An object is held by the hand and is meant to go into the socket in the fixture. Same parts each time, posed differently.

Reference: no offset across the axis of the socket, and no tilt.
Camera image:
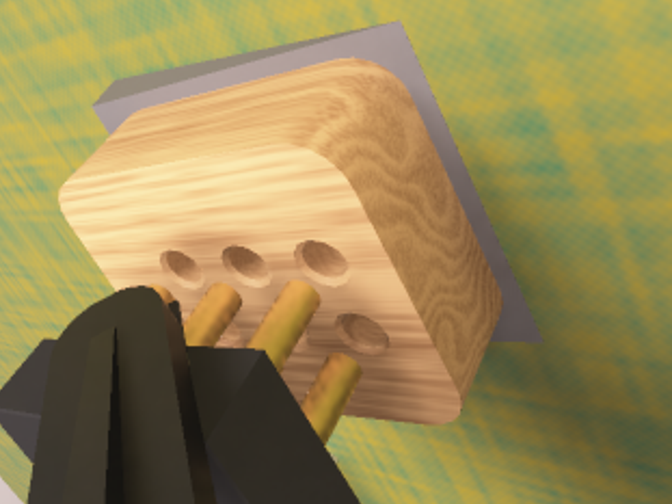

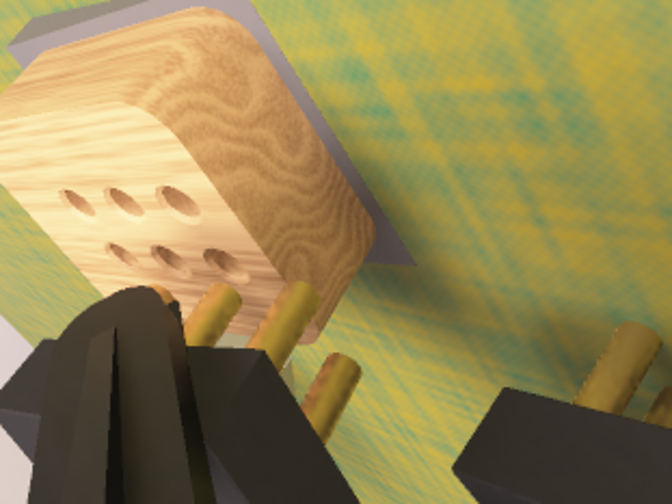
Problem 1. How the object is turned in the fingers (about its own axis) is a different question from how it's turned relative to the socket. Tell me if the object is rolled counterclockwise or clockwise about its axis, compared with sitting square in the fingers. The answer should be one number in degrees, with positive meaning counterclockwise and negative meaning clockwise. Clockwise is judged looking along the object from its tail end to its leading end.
0
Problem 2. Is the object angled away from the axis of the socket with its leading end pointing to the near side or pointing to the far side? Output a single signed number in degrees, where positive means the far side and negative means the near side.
10
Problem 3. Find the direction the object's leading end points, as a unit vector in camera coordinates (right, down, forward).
[0.53, -0.62, 0.57]
